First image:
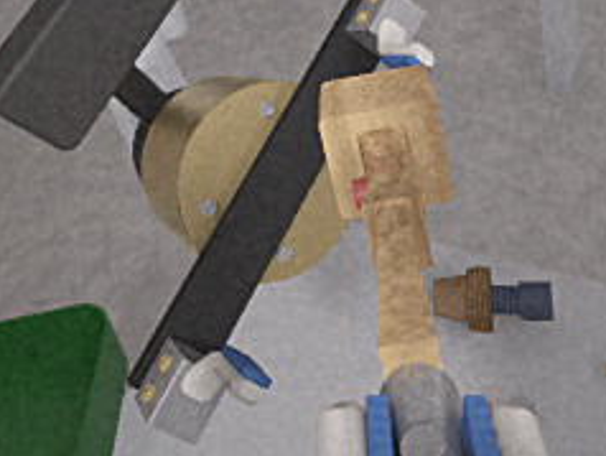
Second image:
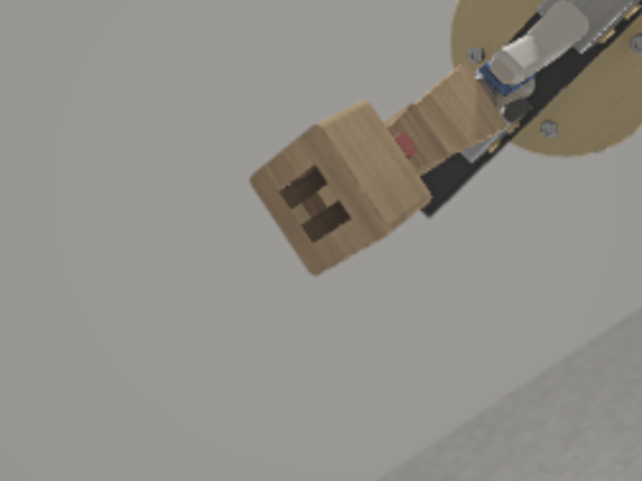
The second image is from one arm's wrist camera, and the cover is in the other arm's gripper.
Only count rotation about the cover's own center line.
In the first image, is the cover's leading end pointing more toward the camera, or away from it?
away
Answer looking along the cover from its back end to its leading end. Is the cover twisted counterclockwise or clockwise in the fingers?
counterclockwise
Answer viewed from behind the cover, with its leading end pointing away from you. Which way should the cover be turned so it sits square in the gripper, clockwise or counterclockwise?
clockwise
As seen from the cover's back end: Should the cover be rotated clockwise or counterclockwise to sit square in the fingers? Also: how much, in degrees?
11.6° clockwise
